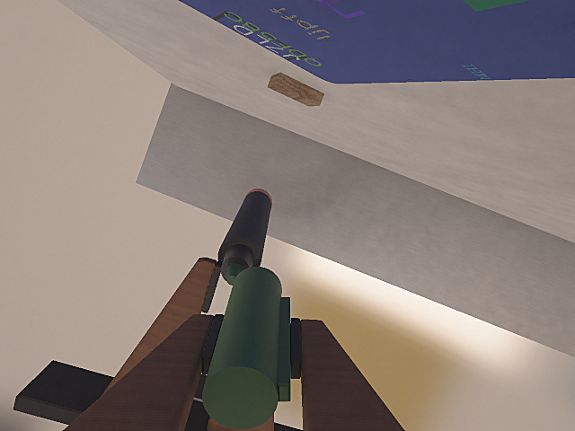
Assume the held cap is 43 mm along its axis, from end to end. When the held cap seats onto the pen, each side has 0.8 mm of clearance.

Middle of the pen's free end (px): (232, 280)
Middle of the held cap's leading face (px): (257, 288)
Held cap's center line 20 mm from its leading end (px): (251, 327)
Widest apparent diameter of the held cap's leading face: 49 px
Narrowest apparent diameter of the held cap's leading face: 44 px
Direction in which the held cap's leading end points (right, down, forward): [0.00, -0.29, 0.96]
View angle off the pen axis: 24 degrees
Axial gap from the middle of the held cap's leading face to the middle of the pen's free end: 4.3 mm
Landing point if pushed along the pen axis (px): (258, 282)

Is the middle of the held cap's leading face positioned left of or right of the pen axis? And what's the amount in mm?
7.6 mm right

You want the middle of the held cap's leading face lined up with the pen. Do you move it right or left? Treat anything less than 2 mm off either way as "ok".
Left

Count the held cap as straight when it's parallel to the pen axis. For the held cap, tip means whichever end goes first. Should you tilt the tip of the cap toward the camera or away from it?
away

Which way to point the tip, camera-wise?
Away from the camera.

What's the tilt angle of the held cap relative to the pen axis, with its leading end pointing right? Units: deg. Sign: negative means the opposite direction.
-1
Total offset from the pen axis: 7.7 mm
